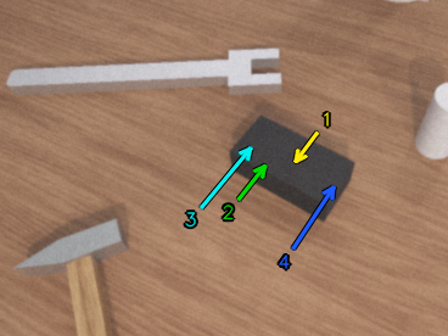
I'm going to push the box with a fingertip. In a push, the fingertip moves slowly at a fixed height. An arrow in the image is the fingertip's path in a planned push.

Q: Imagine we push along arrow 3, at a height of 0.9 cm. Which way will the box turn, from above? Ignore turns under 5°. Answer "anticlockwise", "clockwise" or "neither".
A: clockwise
